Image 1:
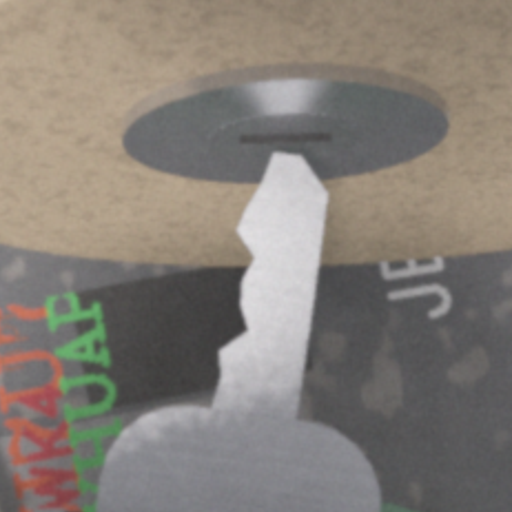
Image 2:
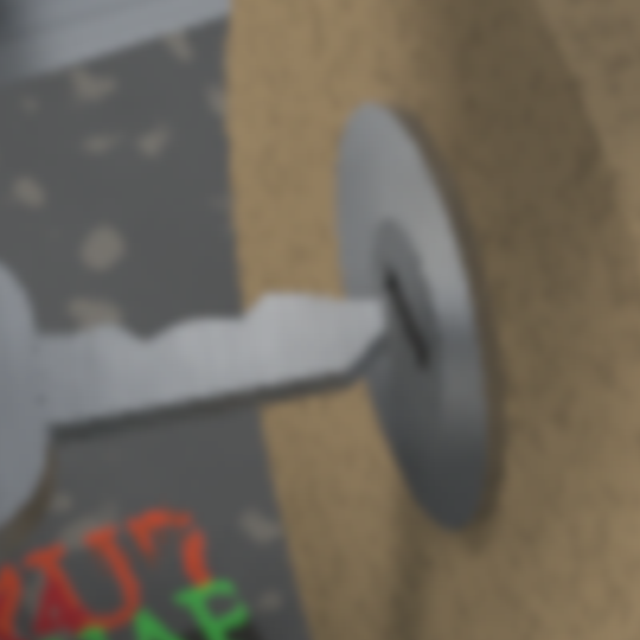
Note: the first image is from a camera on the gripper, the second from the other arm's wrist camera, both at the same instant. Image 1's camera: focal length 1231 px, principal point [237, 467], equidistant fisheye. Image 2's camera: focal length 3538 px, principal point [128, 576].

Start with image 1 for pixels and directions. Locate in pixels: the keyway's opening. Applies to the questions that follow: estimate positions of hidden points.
[285, 138]
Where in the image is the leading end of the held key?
[287, 156]
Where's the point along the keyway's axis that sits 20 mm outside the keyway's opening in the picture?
[297, 353]
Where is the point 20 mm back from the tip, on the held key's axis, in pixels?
[257, 373]
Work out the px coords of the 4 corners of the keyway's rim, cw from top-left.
[240, 135], [332, 132], [330, 141], [239, 144]
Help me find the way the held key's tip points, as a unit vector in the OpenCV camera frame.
[0.14, -0.98, -0.13]
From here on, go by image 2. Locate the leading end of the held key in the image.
[383, 324]
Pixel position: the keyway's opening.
[407, 318]
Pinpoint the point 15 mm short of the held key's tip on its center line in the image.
[167, 365]
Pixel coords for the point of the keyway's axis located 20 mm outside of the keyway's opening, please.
[127, 380]
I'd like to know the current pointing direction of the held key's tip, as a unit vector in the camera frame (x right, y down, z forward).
[0.98, -0.18, -0.07]
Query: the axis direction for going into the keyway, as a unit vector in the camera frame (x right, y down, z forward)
[0.96, -0.22, 0.19]
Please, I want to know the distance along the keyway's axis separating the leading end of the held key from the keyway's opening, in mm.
1.8
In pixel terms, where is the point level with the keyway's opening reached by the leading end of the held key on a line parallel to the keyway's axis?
[407, 319]
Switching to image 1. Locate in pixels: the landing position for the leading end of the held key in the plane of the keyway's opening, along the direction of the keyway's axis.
[286, 138]
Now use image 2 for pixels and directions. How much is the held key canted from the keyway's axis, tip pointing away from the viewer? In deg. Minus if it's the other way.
-15
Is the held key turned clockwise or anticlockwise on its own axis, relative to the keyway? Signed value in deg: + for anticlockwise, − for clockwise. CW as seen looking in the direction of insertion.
0
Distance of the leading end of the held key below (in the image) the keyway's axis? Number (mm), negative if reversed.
0.0
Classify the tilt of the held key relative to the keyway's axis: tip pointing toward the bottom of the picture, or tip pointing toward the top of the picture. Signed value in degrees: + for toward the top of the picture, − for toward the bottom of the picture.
-2
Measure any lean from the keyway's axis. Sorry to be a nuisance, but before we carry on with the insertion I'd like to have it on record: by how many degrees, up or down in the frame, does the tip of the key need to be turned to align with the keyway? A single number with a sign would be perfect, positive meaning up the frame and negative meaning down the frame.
+2°
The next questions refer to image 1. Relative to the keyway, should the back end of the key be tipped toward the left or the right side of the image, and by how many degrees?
Toward the right side, 11 degrees
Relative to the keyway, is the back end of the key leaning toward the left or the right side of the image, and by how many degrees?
Toward the left side, 11 degrees
